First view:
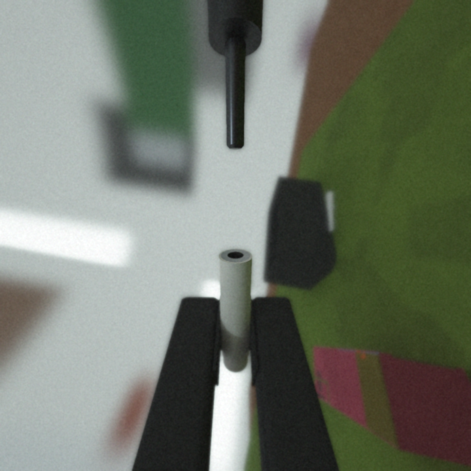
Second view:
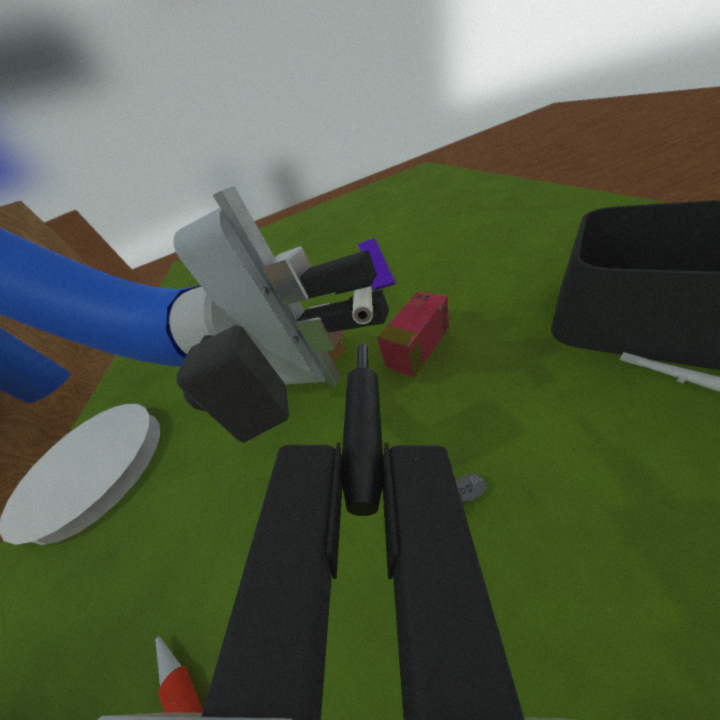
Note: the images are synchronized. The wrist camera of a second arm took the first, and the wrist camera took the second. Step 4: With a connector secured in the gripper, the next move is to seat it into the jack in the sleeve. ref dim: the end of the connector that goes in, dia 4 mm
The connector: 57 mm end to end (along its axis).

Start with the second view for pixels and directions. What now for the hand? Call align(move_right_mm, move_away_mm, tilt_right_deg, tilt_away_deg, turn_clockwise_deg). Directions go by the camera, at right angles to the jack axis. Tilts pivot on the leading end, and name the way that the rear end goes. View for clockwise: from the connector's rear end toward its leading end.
align(-0.1, 0.1, 0, 0, 0)
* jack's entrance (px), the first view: [235, 255]
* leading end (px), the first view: [235, 148]
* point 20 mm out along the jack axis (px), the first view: [235, 176]
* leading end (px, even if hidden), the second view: [362, 347]
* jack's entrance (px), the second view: [362, 315]
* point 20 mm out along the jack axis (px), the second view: [362, 339]
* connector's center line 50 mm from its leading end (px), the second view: [362, 474]
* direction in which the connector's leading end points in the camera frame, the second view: [0.01, -0.61, 0.79]
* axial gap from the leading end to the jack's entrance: 25.7 mm
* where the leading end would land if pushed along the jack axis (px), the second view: [362, 315]
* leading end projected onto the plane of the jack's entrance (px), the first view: [235, 255]
